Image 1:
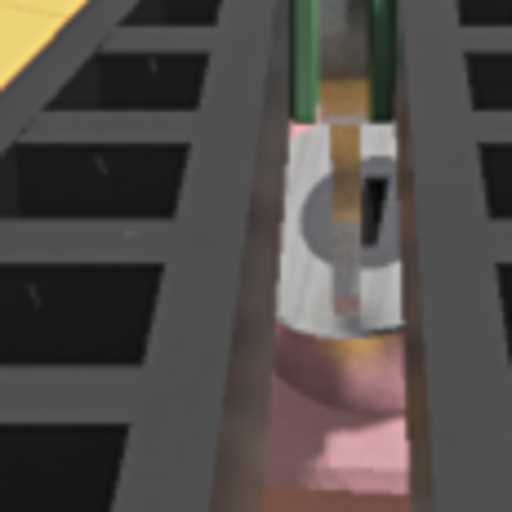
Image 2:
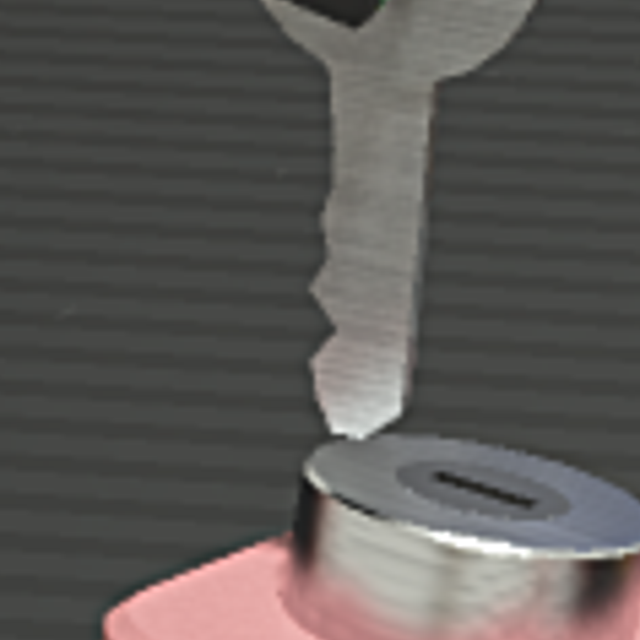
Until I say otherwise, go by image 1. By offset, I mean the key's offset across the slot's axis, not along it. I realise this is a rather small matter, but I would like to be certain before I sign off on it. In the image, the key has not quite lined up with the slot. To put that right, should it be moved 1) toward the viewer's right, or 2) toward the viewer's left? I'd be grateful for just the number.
1
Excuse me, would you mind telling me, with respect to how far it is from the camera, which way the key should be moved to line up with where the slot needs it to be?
Farther from the camera
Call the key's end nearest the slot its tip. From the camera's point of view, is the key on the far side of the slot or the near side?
The near side
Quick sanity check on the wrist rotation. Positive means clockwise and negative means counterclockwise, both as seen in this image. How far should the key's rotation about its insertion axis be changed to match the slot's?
9.9°
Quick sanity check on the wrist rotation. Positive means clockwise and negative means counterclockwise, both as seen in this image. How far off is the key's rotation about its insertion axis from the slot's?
-9.9°
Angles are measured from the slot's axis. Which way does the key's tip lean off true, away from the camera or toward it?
Away
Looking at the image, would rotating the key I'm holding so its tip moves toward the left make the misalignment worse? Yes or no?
Yes
